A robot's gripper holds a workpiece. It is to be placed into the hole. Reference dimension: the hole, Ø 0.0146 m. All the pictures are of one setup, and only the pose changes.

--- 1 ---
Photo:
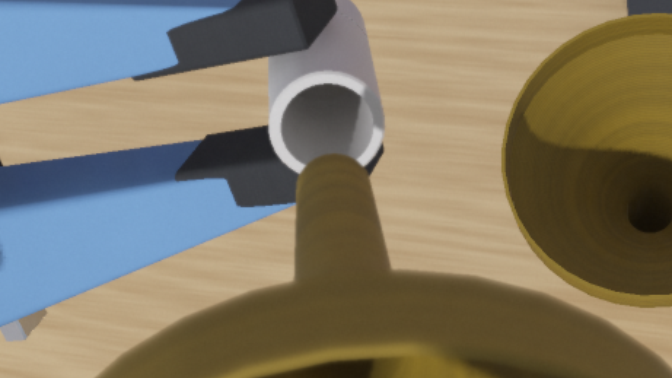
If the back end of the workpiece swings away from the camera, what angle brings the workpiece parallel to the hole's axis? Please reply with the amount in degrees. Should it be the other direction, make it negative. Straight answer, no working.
0.0
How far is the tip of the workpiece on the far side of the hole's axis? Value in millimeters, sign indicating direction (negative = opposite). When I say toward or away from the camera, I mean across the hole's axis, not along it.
0.0
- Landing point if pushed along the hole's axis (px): x=327, y=127
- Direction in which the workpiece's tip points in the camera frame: [-0.04, -0.49, 0.87]

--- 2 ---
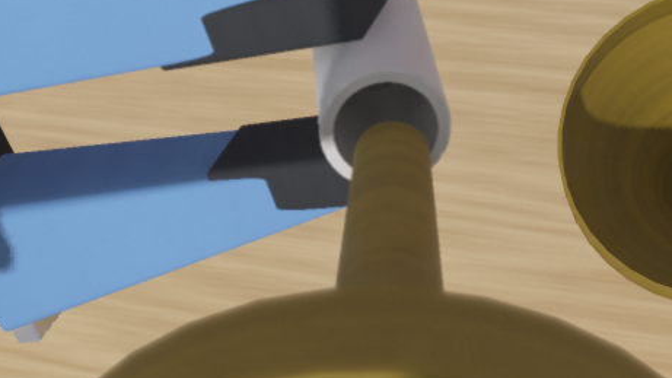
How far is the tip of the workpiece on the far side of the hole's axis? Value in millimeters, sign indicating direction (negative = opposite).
3.6
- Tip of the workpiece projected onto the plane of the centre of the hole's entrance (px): x=391, y=153
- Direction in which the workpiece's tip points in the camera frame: [0.06, -0.55, 0.83]

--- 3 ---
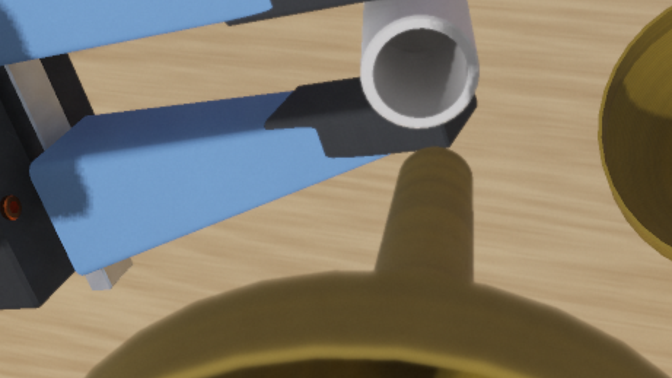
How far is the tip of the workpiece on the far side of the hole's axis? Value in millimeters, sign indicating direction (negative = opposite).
7.3
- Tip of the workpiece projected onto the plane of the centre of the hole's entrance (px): x=430, y=117
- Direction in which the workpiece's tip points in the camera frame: [0.13, -0.50, 0.86]

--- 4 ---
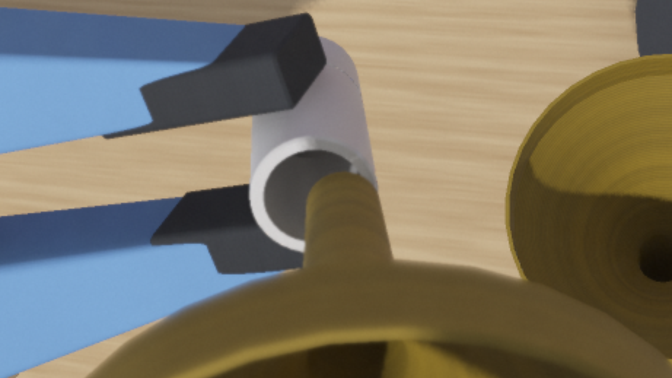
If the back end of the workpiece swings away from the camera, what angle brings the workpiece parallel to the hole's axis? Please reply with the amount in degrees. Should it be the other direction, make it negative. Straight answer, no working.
2.2
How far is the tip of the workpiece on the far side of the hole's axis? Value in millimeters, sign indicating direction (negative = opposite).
1.7
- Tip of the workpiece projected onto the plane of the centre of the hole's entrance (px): x=343, y=204
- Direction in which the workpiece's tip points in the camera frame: [-0.02, -0.46, 0.89]

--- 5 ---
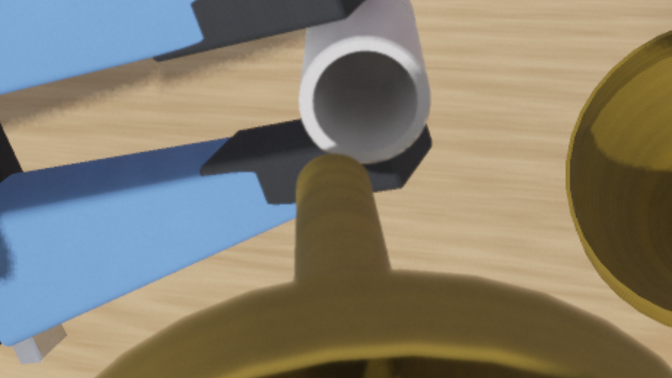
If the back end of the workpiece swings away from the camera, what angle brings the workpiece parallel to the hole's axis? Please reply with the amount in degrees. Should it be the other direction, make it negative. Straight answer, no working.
-4.1
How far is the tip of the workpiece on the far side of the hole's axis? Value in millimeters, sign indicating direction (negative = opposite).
11.9
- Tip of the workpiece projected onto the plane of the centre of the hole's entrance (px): x=333, y=183
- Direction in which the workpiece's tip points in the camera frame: [-0.04, -0.49, 0.87]
